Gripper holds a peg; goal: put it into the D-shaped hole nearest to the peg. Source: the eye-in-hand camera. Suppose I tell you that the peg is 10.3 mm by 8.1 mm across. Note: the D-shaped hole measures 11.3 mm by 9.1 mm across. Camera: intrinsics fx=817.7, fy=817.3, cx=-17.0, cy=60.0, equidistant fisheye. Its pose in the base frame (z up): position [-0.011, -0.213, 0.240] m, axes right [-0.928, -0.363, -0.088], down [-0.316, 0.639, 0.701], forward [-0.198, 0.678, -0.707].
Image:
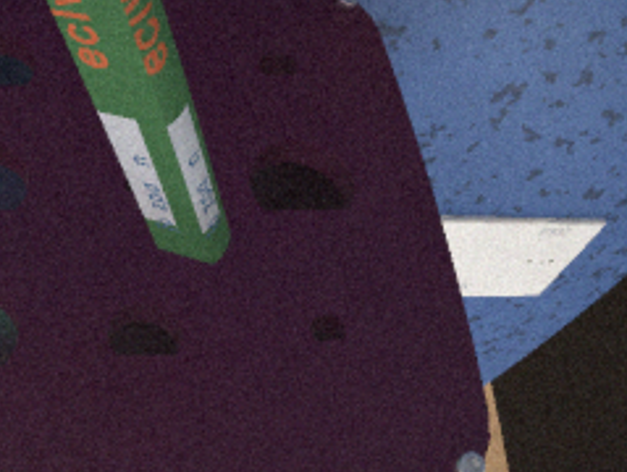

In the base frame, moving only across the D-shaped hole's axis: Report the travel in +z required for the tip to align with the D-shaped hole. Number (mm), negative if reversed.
6.9
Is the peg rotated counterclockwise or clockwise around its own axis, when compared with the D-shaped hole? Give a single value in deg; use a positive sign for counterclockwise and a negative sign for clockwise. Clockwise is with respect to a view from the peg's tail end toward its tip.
-27
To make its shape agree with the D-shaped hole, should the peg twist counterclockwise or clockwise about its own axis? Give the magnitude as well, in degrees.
counterclockwise, 27°
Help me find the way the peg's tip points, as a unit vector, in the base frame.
[-0.68, 0.73, -0.05]
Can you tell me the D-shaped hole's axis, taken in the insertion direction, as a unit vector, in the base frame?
[-0.44, 0.90, 0.00]
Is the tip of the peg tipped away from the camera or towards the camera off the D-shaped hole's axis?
away
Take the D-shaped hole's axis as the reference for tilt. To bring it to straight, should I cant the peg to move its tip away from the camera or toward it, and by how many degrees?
Tip toward the camera, 7°
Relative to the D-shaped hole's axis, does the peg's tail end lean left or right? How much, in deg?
left, 16°
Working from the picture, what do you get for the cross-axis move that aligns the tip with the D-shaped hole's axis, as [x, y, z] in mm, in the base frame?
[5.2, 2.5, 6.9]
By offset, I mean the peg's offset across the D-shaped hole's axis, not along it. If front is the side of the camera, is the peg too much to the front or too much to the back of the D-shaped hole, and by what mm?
Too much to the back, 8.0 mm.
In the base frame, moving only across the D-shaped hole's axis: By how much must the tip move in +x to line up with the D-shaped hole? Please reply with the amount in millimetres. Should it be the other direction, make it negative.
5.2
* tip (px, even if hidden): (194, 240)
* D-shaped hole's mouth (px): (145, 334)
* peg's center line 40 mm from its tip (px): (125, 53)
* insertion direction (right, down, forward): [0.08, 0.71, 0.70]
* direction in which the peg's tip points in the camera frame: [0.37, 0.64, 0.67]
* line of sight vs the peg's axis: 30°
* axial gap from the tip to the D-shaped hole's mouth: 15.8 mm
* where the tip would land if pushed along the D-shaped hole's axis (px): (180, 295)
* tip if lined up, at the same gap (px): (155, 282)
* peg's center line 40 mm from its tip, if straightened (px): (237, 27)
